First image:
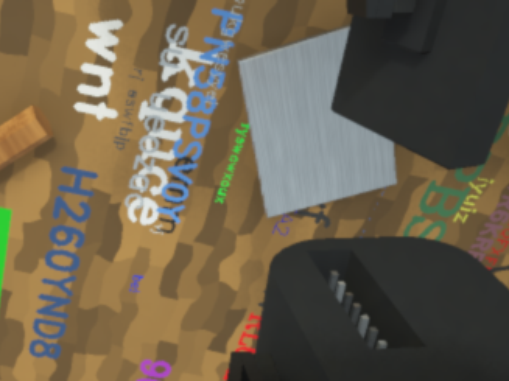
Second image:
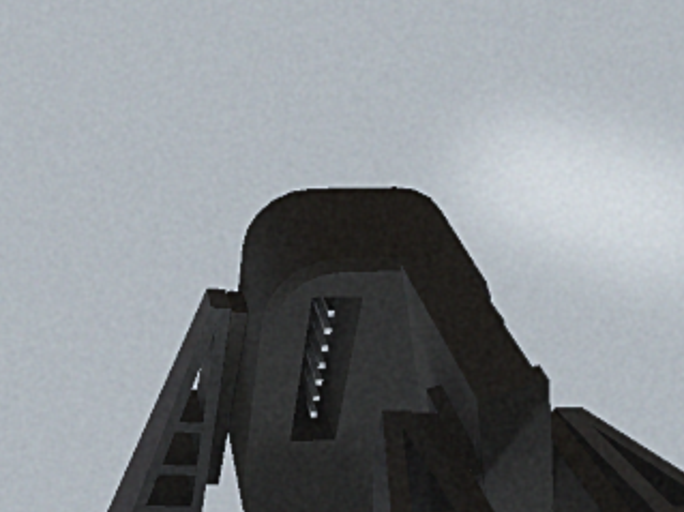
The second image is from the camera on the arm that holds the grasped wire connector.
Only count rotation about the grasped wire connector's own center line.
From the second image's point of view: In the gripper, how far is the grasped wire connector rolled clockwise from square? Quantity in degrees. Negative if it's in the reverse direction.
-17.9
